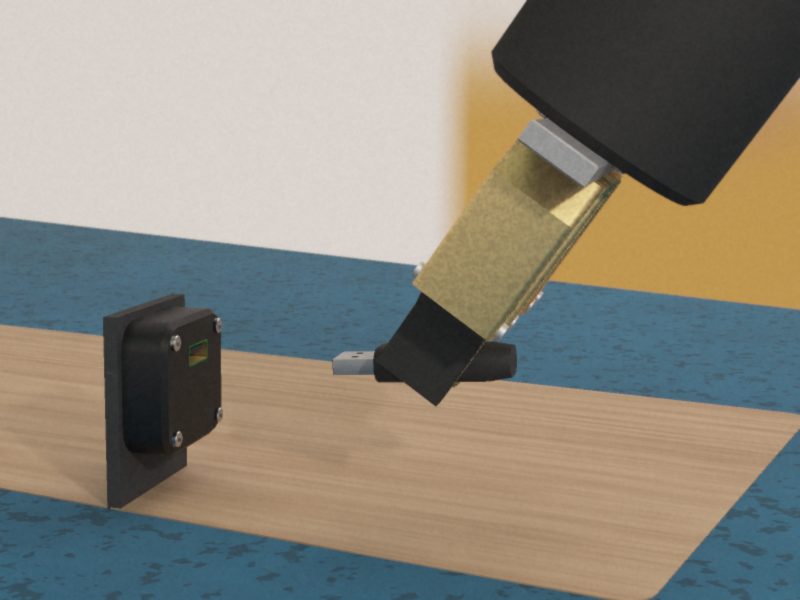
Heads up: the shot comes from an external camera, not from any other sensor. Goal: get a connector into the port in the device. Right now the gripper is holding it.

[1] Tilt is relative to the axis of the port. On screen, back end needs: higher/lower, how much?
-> Lower, 4°

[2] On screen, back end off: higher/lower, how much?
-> Higher, 4°
